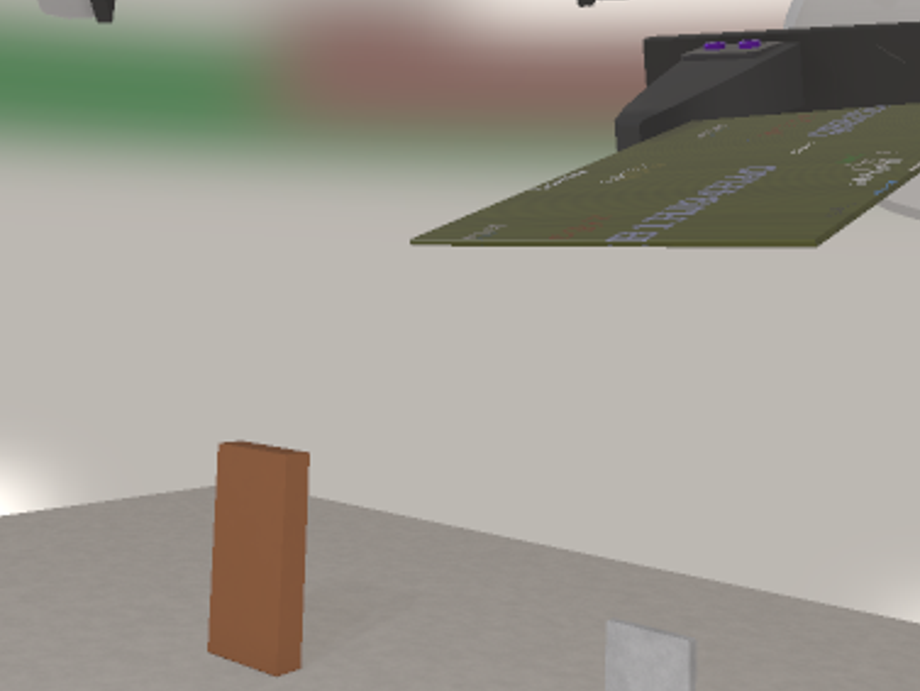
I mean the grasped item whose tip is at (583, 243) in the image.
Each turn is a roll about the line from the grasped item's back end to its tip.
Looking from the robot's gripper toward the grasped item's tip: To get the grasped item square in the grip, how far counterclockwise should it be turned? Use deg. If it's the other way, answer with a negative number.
4.4
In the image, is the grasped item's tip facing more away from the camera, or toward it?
Toward
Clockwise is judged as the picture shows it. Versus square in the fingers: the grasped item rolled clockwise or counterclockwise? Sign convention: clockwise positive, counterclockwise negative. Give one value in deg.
-4.4
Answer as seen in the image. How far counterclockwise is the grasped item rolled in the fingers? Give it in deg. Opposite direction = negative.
4.4
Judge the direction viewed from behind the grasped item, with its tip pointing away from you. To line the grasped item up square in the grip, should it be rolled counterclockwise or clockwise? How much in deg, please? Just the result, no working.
Counterclockwise, 4.4°
